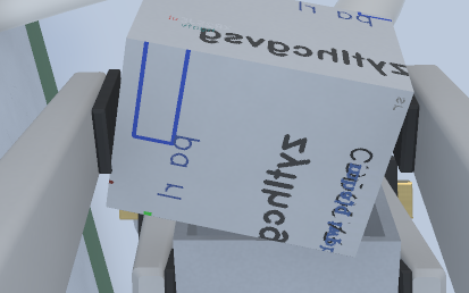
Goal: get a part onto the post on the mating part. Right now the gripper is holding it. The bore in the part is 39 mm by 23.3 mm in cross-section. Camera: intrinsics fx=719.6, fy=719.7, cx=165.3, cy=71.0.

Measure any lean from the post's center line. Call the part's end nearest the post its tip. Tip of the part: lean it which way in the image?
Right
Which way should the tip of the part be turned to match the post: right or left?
Right
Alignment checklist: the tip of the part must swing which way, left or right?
right
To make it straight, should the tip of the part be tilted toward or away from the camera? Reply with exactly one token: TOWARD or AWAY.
TOWARD
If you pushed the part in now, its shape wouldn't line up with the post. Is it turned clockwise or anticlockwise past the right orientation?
It's turned clockwise past it.
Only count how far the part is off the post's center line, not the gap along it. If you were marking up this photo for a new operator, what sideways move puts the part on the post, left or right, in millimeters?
Right, 8.6 mm
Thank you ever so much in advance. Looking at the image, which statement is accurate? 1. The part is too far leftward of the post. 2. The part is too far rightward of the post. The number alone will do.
1
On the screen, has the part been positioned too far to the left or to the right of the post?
It has been positioned too far to the left.
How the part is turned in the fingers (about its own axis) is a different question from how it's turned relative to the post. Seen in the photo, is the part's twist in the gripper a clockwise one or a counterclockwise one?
It's a clockwise twist.
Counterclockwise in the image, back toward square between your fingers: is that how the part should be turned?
Yes
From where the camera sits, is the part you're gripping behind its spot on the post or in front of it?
In front
